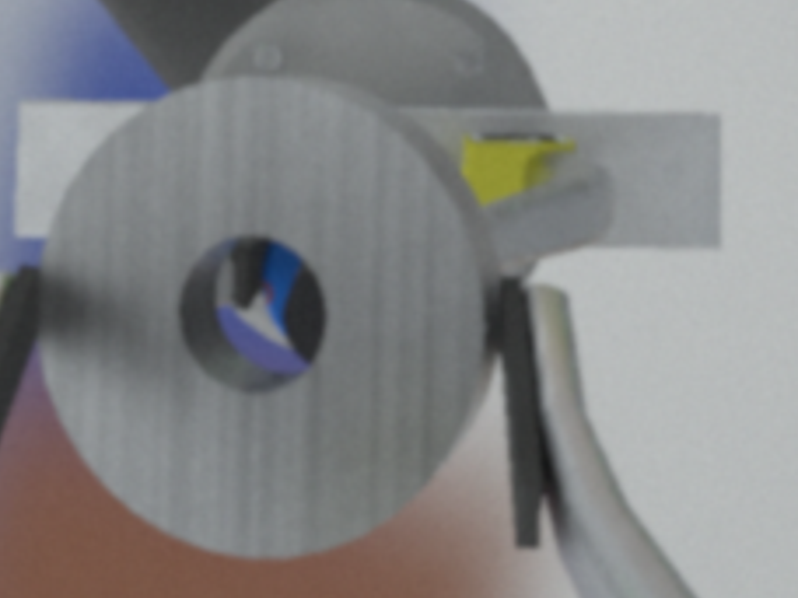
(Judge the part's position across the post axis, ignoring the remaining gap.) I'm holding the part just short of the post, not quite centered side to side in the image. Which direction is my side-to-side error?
Leftward.

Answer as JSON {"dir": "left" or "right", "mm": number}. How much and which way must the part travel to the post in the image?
{"dir": "right", "mm": 4.2}

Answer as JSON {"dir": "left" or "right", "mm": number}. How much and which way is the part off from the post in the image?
{"dir": "left", "mm": 4.2}

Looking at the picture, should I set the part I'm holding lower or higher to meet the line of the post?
lower

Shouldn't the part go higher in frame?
No

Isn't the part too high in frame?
Yes

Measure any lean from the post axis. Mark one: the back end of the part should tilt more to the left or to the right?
right

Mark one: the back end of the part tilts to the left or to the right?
left

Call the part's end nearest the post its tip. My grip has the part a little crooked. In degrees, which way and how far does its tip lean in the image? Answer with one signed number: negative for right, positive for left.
-14°
